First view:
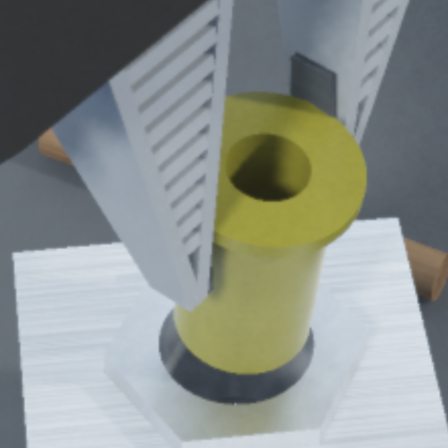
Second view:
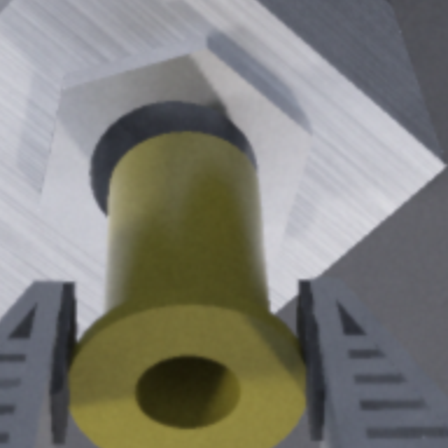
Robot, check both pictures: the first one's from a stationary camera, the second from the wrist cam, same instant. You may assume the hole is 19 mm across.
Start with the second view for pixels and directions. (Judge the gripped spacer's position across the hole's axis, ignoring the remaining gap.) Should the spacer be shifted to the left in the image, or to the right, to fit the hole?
It should be shifted to the left.
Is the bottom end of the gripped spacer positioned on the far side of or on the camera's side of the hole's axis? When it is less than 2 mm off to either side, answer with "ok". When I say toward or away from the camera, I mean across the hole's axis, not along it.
ok
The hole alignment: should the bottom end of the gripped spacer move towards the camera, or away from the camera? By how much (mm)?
0 mm
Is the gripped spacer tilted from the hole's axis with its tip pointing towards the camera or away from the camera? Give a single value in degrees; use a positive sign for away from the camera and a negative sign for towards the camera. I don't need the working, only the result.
-7
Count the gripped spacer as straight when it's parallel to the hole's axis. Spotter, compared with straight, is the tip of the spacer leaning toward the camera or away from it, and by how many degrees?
Toward the camera, 7°
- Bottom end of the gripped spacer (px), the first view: [242, 316]
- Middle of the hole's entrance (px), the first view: [236, 342]
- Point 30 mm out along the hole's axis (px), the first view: [235, 172]
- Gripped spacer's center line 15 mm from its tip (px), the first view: [255, 241]
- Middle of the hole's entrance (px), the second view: [173, 175]
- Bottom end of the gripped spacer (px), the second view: [184, 192]
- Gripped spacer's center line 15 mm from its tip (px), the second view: [186, 288]
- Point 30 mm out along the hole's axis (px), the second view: [172, 347]
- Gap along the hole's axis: 4 mm
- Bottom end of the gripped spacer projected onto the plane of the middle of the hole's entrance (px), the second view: [184, 174]
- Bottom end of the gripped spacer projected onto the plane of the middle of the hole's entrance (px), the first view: [242, 335]
